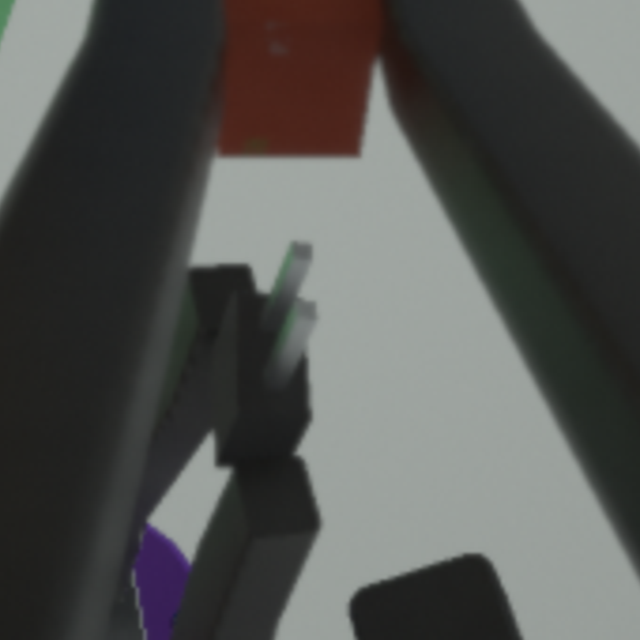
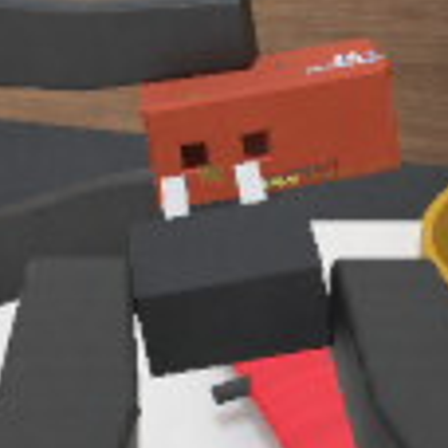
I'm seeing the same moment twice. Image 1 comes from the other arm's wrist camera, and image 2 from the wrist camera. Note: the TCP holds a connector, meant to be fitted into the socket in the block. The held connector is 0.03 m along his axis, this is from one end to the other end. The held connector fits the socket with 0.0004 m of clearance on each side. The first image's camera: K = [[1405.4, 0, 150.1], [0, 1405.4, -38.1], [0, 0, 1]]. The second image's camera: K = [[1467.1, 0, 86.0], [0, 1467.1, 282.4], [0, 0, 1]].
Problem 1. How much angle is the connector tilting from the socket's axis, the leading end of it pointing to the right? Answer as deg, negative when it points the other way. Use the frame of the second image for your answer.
-2
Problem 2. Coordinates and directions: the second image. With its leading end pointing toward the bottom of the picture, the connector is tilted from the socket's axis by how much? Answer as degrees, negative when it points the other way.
-10
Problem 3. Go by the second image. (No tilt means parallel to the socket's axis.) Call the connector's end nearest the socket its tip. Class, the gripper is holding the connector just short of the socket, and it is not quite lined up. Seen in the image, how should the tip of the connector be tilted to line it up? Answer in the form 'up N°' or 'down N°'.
down 10°
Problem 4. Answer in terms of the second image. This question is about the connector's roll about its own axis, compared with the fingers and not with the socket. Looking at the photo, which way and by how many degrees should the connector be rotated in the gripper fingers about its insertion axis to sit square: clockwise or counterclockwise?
clockwise, 12°
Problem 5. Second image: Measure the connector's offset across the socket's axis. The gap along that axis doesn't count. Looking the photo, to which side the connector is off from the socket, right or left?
Left
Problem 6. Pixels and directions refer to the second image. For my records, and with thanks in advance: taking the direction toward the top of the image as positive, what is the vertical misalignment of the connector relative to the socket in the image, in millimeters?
+4.4 mm
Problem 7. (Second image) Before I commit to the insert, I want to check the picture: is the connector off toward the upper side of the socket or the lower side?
It's off toward the upper side in the picture.
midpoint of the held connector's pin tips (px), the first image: [304, 279]
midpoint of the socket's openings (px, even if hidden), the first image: [276, 88]
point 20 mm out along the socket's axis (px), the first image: [265, 207]
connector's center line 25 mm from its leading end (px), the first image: [255, 390]
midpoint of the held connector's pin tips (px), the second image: [210, 180]
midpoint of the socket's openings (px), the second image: [225, 151]
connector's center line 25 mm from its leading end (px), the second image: [230, 295]
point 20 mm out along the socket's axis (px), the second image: [234, 194]
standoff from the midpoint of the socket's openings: 30.3 mm
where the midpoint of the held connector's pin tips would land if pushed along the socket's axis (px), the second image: [199, 117]
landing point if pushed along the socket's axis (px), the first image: [327, 107]
